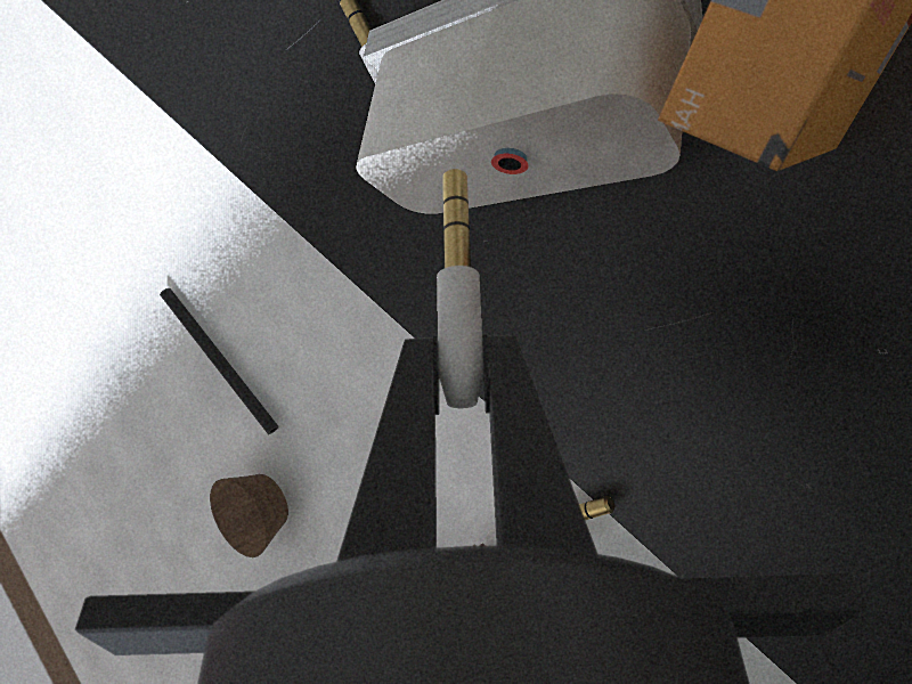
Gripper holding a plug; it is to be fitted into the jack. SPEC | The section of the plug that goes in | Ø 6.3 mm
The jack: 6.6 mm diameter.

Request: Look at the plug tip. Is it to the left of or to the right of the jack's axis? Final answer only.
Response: left
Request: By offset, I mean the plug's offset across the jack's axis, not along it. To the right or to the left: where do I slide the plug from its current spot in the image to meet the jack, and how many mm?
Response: To the right, 14 mm
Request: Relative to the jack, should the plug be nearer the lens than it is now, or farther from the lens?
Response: Farther
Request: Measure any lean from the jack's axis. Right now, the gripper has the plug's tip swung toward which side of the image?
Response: Left
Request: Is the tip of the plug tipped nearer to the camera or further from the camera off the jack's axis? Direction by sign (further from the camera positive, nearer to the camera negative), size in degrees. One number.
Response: 8
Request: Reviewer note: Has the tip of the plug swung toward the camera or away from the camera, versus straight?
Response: The tip has swung 8° away from the camera.
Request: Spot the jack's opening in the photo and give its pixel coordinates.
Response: [509, 164]
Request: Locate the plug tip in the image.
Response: [454, 174]
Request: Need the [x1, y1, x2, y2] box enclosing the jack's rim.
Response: [498, 157, 521, 170]
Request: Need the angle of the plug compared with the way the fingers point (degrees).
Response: 16
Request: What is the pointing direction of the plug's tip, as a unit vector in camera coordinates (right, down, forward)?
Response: [-0.03, -0.92, 0.39]
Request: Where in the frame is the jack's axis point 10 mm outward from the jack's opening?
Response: [504, 195]
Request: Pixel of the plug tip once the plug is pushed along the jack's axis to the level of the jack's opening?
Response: [463, 129]
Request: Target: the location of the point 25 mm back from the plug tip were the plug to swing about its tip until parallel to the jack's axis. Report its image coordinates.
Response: [437, 263]
